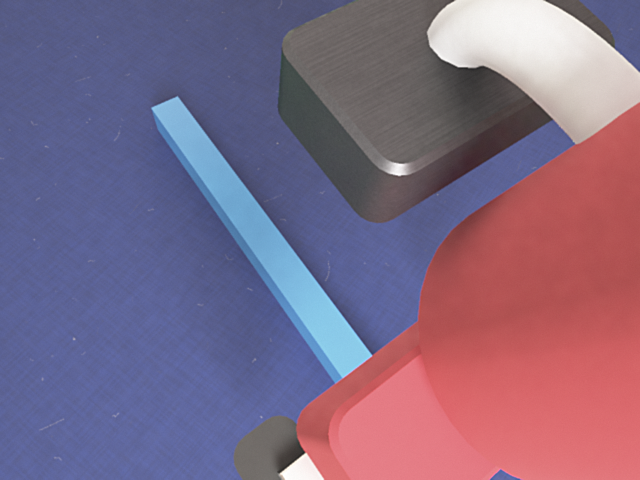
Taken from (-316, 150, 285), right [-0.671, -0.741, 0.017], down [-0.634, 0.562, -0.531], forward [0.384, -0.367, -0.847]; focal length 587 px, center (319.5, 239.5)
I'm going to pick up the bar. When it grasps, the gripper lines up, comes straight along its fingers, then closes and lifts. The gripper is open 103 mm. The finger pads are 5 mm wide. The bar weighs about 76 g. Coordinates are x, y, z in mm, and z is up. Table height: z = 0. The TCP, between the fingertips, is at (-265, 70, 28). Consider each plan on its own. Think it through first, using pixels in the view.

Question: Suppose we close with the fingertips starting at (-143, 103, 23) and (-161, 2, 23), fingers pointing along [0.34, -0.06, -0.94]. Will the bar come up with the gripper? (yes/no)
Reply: Open fingertips: (155, 245) and (323, 164)
Their height above the table: 23 mm
Way in: clear.
Between the pads: nothing. They close 3 mm short of it.
Answer: no

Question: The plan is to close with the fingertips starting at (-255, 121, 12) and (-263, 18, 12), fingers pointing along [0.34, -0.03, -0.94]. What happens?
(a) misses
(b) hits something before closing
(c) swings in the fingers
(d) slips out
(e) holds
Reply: Open fingertips: (267, 439) and (433, 313)
Their height above the table: 12 mm
Way in: clear.
The fingers overlap it by 8 mm from their tips.
Width at the pads: 18 mm
Once gripped, the pads press on it head-on.
Weight: about 76 g
Center of mass: (266, 249)
The pads can hold that.
Answer: e

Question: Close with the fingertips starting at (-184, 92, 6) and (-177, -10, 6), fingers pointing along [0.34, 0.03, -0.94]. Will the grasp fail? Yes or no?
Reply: Open fingertips: (223, 301) and (354, 188)
Their height above the table: 6 mm
Way in: clear.
The fingers overlap it by 15 mm from their tips.
Width at the pads: 18 mm
Once gripped, the pads press on it about 10° from head-on.
Weight: about 76 g
Center of mass: (266, 249)
The pads can hold that.
Answer: No

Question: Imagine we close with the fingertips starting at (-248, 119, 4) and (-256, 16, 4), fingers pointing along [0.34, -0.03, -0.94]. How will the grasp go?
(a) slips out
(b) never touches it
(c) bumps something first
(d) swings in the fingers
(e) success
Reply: Open fingertips: (262, 428) and (423, 307)
Their height above the table: 4 mm
Way in: clear.
The fingers overlap it by 17 mm from their tips.
Width at the pads: 18 mm
Once gripped, the pads press on it head-on.
Weight: about 76 g
Center of mass: (266, 249)
The pads can hold that.
Answer: e

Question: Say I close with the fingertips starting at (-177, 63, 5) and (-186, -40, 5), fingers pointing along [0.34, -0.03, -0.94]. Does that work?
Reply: Open fingertips: (259, 260) and (400, 173)
Their height above the table: 5 mm
Way in: a finger hits the bar at (265, 257).
Answer: No.

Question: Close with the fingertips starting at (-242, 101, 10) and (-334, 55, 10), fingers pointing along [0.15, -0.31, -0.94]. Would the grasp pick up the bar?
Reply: Open fingertips: (281, 390) and (496, 474)
Their height above the table: 10 mm
Way in: clear.
The fingers overlap it by 10 mm from their tips.
They meet a corner or a slope.
That's too steep for friction to hold.
Answer: No

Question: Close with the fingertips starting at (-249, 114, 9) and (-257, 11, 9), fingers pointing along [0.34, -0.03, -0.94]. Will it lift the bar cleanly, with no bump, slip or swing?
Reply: Open fingertips: (271, 419) and (432, 298)
Their height above the table: 9 mm
Way in: clear.
The fingers overlap it by 12 mm from their tips.
Width at the pads: 17 mm
Once gripped, the pads press on it head-on.
Weight: about 76 g
Center of mass: (266, 249)
The pads can hold that.
Answer: Yes.
